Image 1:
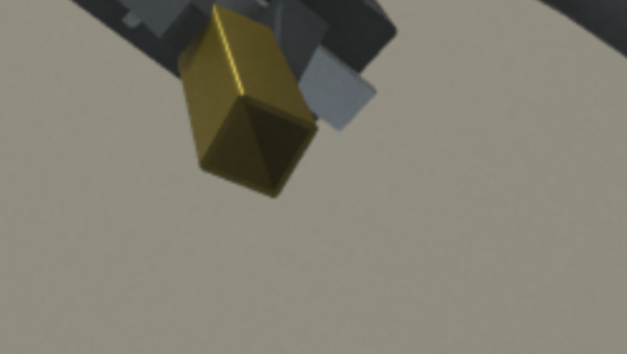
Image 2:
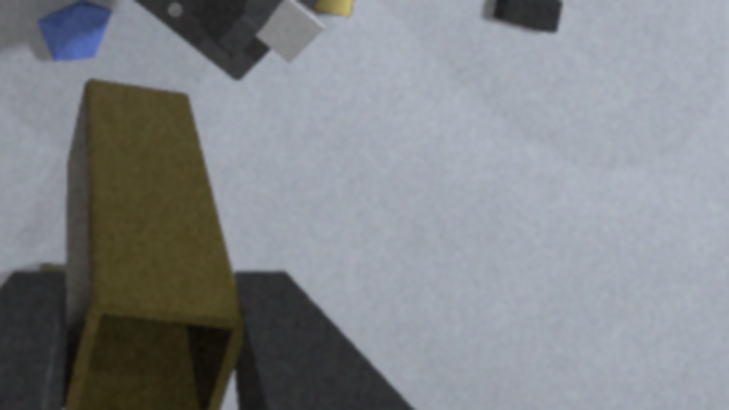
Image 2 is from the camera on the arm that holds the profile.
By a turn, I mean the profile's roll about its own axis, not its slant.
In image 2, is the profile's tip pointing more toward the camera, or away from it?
away
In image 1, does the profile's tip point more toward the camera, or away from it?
toward
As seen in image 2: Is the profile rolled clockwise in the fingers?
yes
